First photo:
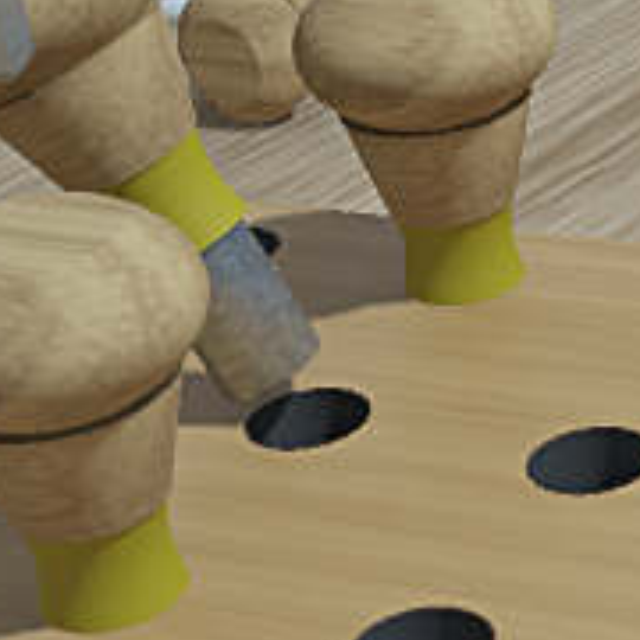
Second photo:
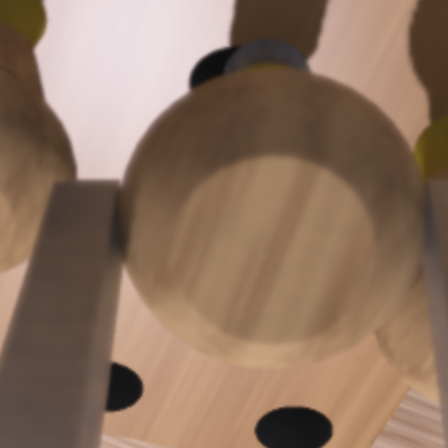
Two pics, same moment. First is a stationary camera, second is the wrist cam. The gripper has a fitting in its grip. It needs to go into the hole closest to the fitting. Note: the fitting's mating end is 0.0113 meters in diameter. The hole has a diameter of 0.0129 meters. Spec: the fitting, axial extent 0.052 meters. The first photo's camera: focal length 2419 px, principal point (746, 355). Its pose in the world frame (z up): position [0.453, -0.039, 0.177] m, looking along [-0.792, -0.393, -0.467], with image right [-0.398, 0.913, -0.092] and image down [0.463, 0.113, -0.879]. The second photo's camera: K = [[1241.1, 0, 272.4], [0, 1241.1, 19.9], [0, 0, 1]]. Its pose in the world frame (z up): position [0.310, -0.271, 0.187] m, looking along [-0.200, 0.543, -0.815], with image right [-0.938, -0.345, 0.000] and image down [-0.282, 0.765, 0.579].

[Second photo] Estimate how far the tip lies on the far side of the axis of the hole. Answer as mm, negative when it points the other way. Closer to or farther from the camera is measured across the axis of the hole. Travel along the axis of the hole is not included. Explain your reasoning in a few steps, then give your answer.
The second photo: tip at (267, 80), hole at (237, 85)
The first photo: tip at (274, 369), hole at (308, 418)
Let g be the gap along the axis, d the offset away from the second photo's camera, and s the offset to the right in the second photo
s ≈ 3.8 mm
In the second photo it looks -0.7 mm out along the axis: 0.62 g + 0.78 d - 0.01 s = -0.7
In the first photo it looks 5.5 mm out along the axis: 0.88 g - 0.16 d + 0.44 s = 5.5
Solving: g = 3.7 mm, d = -3.8 mm
=> -3.8

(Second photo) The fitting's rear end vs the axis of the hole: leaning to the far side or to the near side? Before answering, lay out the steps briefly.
If it were straight, the fitting would be seen about 38° from end-on
It's seen about 16° from end-on
Its rear end leans 38 - 16 = 22° to the near side, so its tip points to the far side
=> near side

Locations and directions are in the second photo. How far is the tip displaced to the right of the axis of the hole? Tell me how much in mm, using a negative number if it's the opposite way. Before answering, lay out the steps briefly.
Tip at (267, 80), hole at (237, 85)
Gap along the axis ≈ 3.7 mm
Pushed straight in, it lands at (267, 63)
Its miss has a component of 29.5 px right
Scale that way ≈ 7.74 px/mm
Offset = 29.5 / 7.74 = 3.8 mm
=> 3.8
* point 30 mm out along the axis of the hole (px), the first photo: (252, 145)
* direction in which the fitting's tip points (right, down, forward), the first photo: [0.45, 0.80, 0.39]
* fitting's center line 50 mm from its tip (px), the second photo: (273, 242)
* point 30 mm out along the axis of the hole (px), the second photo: (231, 254)
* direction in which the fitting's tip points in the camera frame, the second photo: [-0.01, -0.23, 0.97]
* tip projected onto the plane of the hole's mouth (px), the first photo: (281, 401)
